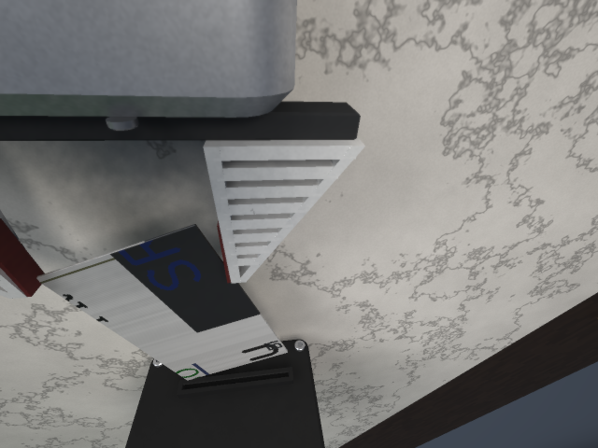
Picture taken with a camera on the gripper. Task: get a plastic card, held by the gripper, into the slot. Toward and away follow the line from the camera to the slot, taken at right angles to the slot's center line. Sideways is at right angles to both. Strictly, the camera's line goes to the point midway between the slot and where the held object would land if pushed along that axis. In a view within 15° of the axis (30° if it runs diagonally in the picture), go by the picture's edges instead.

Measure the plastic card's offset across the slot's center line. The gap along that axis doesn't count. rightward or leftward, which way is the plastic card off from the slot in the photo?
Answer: rightward
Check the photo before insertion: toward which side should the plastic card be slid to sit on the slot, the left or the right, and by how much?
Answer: The left, 1.5 mm
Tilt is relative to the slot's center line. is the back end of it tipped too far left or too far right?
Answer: left
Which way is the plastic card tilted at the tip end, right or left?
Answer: Right
